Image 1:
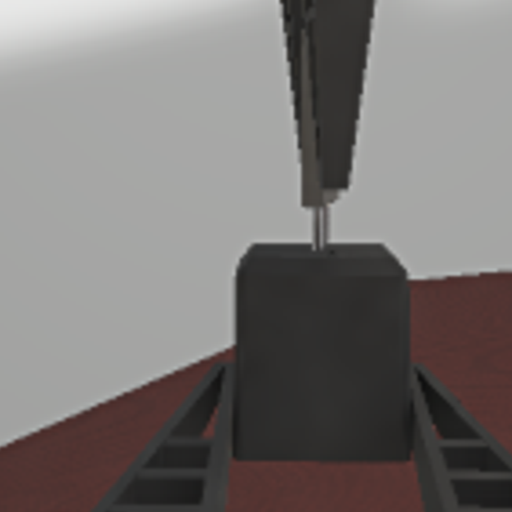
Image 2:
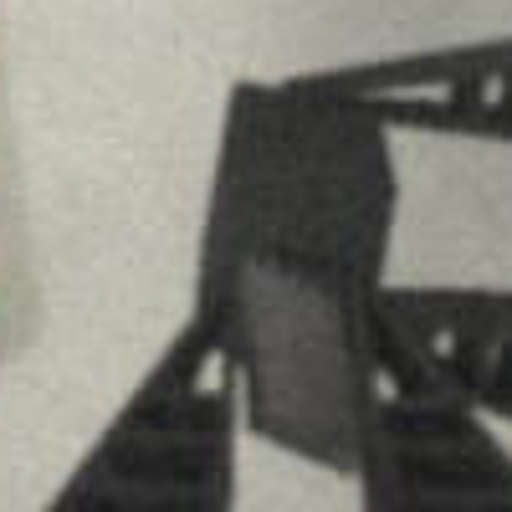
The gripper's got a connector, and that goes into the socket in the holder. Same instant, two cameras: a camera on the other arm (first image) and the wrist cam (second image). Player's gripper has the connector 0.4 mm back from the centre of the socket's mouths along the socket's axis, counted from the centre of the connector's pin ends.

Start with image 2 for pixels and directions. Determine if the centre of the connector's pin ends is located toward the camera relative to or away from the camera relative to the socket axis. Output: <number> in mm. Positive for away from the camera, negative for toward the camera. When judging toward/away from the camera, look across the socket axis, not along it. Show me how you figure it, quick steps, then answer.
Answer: Image 2: leading end at (282, 269), socket at (315, 261)
Image 1: leading end at (320, 246), socket at (331, 251)
Let g be the gap along the axis, d the offset away from image 2's camera, and s the offset to the right in image 2
s ≈ -4.0 mm
In image 2 it looks 0.5 mm out along the axis: 0.43 g + 0.9 d + 0.02 s = 0.5
In image 1 it looks 0.8 mm out along the axis: 0.99 g - 0.03 d - 0.11 s = 0.8
Solving: g = 0.4 mm, d = 0.5 mm
Final answer: 0.5

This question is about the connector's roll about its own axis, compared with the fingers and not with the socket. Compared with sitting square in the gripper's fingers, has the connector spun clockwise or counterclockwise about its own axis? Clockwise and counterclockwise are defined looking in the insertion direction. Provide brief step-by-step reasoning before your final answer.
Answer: Across its leading end, its midline runs from (250, 254) to (313, 284)
Square in the fingers, that would run from (246, 269) to (317, 269)
So it's rolled about 25° clockwise
Final answer: Clockwise

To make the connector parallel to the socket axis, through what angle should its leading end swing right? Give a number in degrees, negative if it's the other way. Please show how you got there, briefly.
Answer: Leading end at (282, 269)
30 mm back along its center line: (303, 416)
If it were straight, that would be at (285, 413)
The difference has a component of 17.9 px right
At about 10.25 px/mm, that's 17.9 / 10.25 = 1.7 mm
Its tail end leans asin(1.7 / 30) = 3° that way, so its leading end points left
Final answer: 3

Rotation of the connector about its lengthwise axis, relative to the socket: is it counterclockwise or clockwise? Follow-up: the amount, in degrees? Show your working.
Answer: Across its leading end, its midline runs from (250, 254) to (313, 284)
Matched to the socket, that would run from (247, 263) to (317, 274)
So it's rolled about 16° clockwise
Final answer: Clockwise, 16 degrees
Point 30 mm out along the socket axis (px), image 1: (330, 56)
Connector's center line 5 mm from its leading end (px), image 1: (321, 213)
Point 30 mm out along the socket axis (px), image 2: (326, 404)
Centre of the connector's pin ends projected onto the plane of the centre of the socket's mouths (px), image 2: (282, 267)
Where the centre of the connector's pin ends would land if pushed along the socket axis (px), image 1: (320, 248)

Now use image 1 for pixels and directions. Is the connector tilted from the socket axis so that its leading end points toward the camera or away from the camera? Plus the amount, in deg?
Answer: Away, 3 degrees
